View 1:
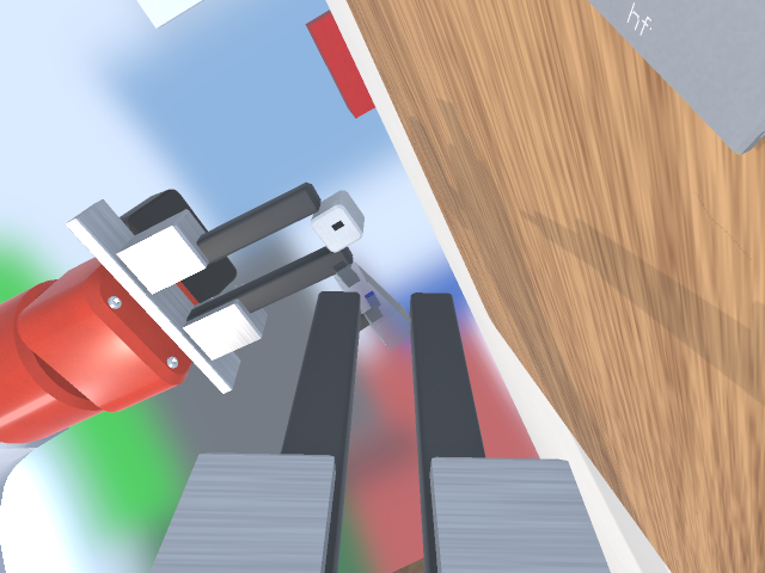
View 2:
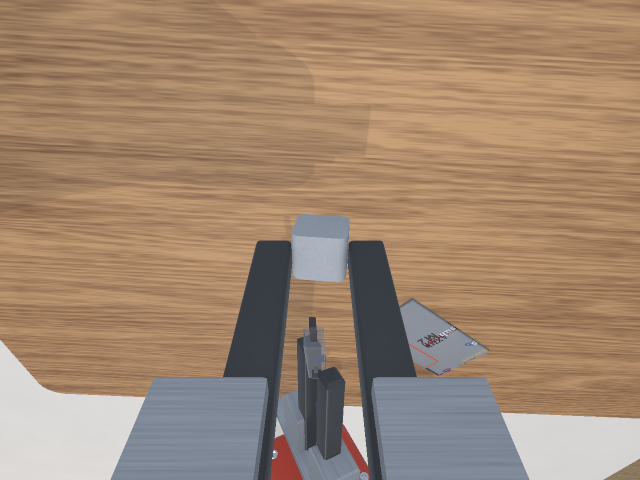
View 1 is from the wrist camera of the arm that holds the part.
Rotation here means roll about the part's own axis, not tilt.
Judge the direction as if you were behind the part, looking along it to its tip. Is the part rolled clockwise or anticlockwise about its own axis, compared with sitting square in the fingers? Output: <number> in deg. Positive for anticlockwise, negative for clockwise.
28

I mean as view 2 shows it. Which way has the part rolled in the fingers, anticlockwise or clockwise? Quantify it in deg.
Clockwise, 28 deg

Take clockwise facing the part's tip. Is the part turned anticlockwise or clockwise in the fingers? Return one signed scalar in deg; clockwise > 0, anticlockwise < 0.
28

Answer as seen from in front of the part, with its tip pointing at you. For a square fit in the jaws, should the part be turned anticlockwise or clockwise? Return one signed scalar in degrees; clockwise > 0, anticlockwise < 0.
-28
